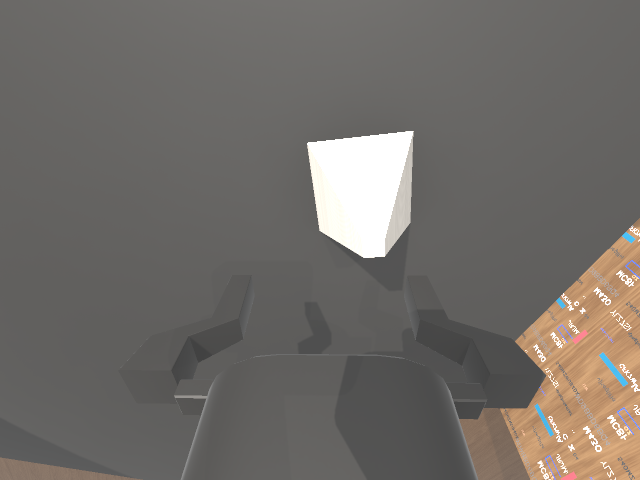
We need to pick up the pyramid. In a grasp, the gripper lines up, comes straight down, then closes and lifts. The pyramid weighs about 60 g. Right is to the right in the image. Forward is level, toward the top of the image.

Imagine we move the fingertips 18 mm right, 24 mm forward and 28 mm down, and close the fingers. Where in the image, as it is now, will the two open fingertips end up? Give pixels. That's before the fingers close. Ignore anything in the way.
(297, 206) and (440, 205)

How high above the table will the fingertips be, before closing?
33 mm

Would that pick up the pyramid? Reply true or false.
true

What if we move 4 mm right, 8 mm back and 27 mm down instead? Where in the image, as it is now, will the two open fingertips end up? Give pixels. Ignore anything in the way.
(273, 261) and (401, 262)

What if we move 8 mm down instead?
(256, 274) and (402, 274)

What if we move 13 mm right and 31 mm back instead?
(288, 335) and (424, 336)

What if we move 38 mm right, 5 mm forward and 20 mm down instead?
(340, 250) and (480, 250)

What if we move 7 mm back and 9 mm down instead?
(258, 284) and (399, 285)

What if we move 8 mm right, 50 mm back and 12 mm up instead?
(275, 380) and (411, 381)

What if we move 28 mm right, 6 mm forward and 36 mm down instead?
(319, 230) and (449, 230)
